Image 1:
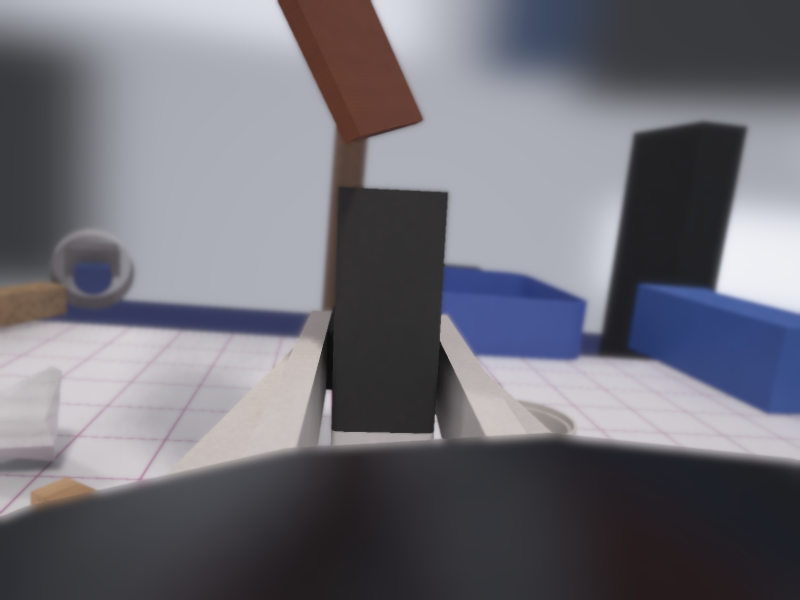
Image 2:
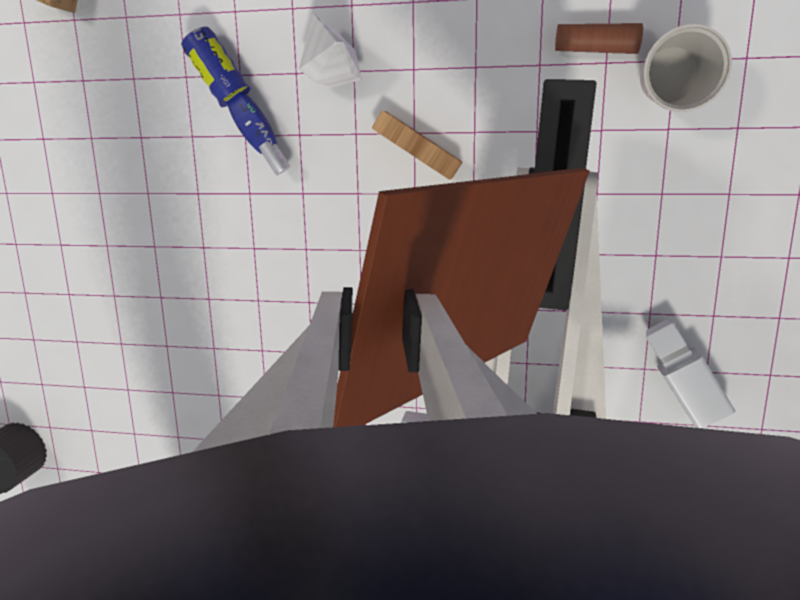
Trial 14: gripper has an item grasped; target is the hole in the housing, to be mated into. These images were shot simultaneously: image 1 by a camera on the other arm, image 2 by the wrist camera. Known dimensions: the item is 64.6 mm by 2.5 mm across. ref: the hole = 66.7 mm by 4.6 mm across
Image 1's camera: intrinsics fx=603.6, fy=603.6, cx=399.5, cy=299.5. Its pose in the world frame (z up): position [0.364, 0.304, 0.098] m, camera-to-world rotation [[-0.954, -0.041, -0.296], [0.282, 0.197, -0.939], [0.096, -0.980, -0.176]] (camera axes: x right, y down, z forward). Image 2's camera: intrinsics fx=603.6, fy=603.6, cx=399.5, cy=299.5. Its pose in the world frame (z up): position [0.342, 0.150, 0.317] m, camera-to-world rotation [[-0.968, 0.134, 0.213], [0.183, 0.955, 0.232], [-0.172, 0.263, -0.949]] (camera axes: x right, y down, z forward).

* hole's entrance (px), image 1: (385, 188)
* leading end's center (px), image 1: (395, 129)
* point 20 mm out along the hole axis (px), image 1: (389, 92)
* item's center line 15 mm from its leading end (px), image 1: (359, 50)
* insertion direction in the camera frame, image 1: [-0.05, 0.98, 0.18]
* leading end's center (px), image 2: (553, 260)
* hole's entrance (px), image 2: (556, 199)
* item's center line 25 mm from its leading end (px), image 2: (515, 273)
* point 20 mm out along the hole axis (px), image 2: (558, 206)
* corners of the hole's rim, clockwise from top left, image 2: (560, 99), (575, 99), (552, 292), (539, 291)
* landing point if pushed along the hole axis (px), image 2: (552, 254)
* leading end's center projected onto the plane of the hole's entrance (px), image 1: (392, 188)
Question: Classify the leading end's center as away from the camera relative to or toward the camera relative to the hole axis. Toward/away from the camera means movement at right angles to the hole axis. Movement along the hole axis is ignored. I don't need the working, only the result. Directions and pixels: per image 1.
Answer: toward
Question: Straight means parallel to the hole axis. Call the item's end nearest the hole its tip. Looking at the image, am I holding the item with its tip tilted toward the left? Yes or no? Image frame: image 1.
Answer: No
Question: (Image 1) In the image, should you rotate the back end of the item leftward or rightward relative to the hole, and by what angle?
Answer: Rightward, 28°
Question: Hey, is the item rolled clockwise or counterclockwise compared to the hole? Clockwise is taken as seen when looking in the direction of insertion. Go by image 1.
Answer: clockwise
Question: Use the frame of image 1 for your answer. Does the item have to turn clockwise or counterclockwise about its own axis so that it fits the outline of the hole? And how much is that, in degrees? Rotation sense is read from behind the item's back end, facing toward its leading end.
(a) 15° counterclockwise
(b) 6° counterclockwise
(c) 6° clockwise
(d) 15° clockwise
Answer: a
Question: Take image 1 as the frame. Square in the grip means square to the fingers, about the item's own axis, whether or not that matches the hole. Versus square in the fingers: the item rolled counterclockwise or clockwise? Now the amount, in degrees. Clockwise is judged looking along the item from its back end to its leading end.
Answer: 13° clockwise
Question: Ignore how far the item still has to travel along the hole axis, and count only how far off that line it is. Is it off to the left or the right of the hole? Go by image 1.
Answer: right
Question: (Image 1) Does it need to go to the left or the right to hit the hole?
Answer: left
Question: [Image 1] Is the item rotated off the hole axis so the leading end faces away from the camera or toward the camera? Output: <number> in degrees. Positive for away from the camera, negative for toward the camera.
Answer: 3
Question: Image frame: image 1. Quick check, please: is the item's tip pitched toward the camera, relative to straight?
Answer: No
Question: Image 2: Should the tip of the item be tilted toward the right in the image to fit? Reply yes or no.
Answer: no
